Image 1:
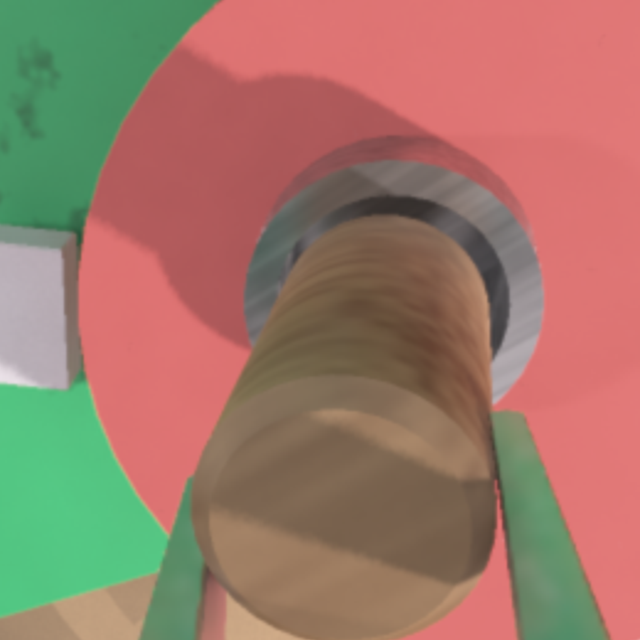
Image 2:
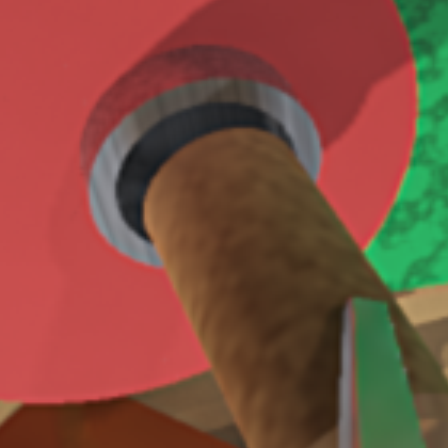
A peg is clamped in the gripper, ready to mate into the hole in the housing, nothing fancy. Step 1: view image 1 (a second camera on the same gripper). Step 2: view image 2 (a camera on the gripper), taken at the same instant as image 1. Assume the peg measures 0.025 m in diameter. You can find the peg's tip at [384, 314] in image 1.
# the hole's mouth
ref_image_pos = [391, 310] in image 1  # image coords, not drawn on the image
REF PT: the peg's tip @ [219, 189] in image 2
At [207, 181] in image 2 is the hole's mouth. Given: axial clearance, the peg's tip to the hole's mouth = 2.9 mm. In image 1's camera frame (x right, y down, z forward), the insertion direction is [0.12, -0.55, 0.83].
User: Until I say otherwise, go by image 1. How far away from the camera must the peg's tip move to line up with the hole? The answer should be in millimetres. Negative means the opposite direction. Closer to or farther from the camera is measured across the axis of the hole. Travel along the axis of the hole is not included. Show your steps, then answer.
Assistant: Image 1: leading end at [384, 314], hole at [391, 310]
Image 2: leading end at [219, 189], hole at [207, 181]
Let g be the gap along the axis, d the offset away from image 1's camera, and s the offset to the right in image 1
s ≈ -0.8 mm
In image 1 it looks 0.5 mm out along the axis: 0.39 g + 0.92 d + 0.01 s = 0.5
In image 2 it looks 1.8 mm out along the axis: 0.64 g - 0.55 d + 0.54 s = 1.8
Solving: g = 2.9 mm, d = -0.7 mm
Final answer: +0.7

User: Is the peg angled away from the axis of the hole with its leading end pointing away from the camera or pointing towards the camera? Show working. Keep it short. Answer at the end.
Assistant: If it were straight, the peg would be seen about 23° from end-on
It's seen about 19° from end-on
Its rear end leans 23 - 19 = 4° towards the camera, so its leading end points away from the camera
Final answer: Away

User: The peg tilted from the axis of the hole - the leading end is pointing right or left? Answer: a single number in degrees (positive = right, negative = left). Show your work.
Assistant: Leading end at [384, 314]
50 mm back along its center line: [343, 506]
If it were straight, that would be at [359, 550]
The difference has a component of 20.0 px left
At about 11.95 px/mm, that's 20.0 / 11.95 = 1.7 mm
Its rear end leans asin(1.7 / 50) = 2° that way, so its leading end points right
Final answer: +2

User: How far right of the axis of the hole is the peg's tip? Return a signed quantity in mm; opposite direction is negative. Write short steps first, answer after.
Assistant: Leading end at [384, 314], hole at [391, 310]
Gap along the axis ≈ 2.9 mm
Pushed straight in, it lands at [385, 304]
Its miss has a component of 6.4 px left
Scale that way ≈ 8.08 px/mm
Offset = 6.4 / 8.08 = 0.8 mm
Final answer: -0.8
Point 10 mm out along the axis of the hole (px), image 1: [388, 344]
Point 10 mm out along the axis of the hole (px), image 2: [224, 221]
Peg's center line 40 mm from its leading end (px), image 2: [330, 384]
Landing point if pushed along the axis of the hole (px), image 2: [214, 178]

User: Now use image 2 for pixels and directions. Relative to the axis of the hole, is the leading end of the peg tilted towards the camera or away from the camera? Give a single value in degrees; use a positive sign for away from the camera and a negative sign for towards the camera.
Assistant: -2

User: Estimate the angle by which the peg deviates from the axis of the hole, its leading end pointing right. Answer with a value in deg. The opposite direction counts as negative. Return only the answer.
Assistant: -5

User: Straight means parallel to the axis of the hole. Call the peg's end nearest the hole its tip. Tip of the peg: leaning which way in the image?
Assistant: Left
